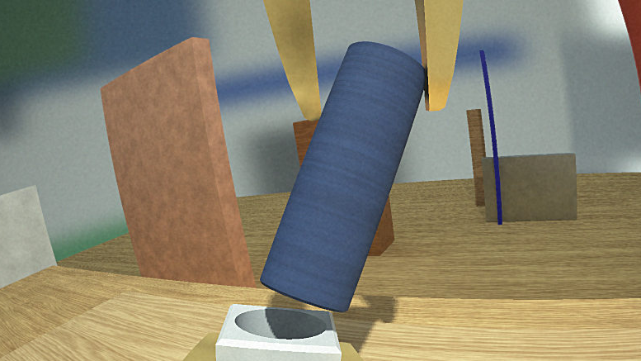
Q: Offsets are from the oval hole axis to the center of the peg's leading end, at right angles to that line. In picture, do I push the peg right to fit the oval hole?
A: No
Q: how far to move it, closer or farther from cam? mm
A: farther, 2.2 mm
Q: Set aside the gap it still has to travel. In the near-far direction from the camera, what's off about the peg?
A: It's too near the camera.
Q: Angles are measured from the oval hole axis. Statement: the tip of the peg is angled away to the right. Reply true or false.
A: false
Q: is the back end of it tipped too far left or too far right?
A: right
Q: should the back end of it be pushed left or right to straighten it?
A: left
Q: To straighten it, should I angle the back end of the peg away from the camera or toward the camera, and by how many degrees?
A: Toward the camera, 13 degrees
